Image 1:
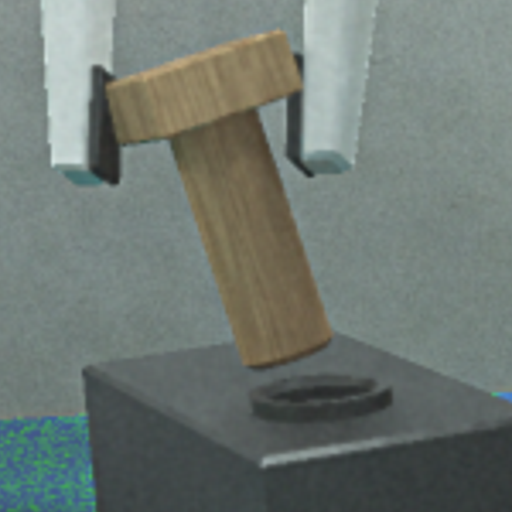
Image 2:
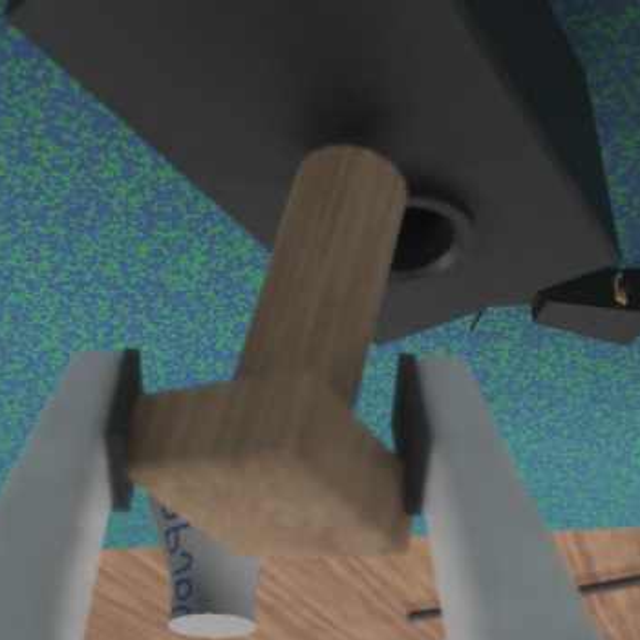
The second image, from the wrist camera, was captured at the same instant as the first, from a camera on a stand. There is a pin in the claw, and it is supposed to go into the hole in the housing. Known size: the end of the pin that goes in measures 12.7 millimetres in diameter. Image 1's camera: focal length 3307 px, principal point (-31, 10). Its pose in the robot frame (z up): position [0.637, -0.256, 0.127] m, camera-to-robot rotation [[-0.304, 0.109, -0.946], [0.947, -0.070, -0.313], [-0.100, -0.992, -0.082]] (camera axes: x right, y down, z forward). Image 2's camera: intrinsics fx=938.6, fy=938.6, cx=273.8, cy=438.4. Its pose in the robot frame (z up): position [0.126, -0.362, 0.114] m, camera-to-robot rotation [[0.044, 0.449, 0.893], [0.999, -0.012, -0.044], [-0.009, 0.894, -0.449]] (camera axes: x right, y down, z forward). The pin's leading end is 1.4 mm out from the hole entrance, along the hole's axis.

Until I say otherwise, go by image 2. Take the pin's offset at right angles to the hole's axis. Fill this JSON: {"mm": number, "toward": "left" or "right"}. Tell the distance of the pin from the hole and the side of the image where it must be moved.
{"mm": 5, "toward": "right"}

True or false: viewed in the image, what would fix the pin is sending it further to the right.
True

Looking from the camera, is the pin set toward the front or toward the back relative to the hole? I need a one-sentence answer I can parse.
It is set toward the front.

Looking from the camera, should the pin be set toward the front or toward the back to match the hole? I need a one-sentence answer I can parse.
It should be set toward the back.

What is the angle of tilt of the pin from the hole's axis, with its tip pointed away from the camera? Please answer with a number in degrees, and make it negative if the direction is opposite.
2

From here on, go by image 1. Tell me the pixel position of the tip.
(290, 357)

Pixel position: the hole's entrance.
(319, 388)

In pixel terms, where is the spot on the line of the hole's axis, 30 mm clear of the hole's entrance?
(298, 160)

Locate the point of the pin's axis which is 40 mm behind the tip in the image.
(196, 75)

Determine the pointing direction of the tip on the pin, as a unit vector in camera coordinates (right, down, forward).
[0.32, 0.95, -0.01]

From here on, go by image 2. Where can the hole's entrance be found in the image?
(402, 246)

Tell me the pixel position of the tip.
(353, 180)

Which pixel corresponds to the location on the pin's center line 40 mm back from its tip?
(266, 491)

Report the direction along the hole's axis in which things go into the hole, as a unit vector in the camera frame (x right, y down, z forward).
[0.01, -0.89, 0.45]

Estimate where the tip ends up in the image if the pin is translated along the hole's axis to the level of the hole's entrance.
(352, 170)

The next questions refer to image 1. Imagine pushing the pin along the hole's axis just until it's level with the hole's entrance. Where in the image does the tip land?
(291, 367)

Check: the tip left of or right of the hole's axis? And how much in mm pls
left, 3 mm
